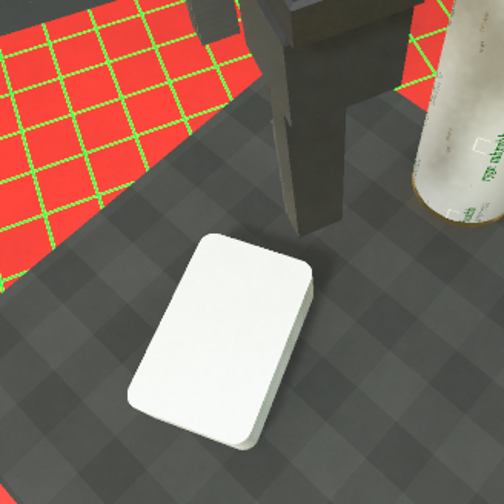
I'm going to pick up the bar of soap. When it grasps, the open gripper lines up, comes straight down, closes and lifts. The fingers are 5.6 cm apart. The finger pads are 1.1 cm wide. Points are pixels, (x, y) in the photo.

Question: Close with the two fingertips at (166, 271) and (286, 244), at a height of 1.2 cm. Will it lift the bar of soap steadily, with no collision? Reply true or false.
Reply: false
